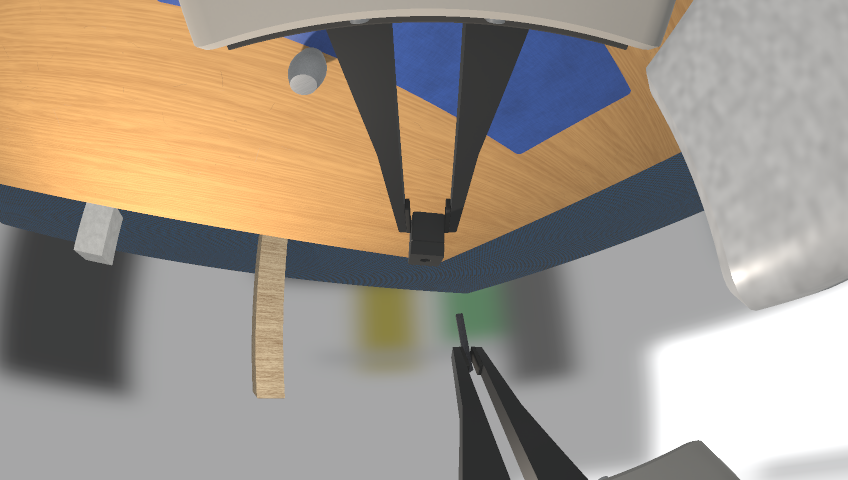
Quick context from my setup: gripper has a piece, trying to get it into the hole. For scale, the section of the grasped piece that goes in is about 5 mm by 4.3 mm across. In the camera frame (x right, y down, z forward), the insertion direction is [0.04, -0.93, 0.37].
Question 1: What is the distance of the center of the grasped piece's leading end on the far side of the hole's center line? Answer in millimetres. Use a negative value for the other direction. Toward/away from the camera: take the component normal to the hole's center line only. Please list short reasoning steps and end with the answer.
Tip at (458, 314), hole at (425, 260)
Gap along the axis ≈ 22.9 mm
Pushed straight in, it lands at (459, 277)
Its miss has a component of 16.6 px away from the camera
Scale that way ≈ 0.49 px/mm
Offset = 16.6 / 0.49 = 33.9 mm
Final answer: 33.9

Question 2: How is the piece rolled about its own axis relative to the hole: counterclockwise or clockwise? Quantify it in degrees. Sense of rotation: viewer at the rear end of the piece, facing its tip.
Unclear from this view: probably between 4 degrees clockwise and 54 degrees counterclockwise. A closer look or another angle would help.

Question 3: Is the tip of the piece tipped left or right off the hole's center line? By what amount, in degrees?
left, 10 degrees

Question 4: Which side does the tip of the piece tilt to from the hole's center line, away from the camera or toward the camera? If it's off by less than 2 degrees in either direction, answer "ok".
away
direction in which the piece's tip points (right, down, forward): [-0.14, -0.88, 0.46]
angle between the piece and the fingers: 51 degrees
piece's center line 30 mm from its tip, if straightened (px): (458, 363)
